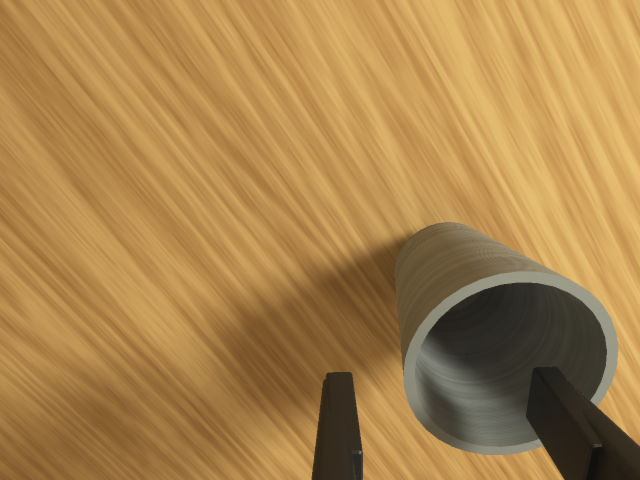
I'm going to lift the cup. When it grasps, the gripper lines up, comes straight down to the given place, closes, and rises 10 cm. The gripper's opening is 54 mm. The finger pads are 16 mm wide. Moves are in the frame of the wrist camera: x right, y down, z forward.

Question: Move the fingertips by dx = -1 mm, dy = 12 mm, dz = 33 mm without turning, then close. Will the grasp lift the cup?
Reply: No.

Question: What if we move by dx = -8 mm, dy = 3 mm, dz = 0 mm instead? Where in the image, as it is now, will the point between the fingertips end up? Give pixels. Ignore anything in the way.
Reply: (413, 404)

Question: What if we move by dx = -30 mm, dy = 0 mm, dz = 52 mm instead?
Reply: (336, 354)
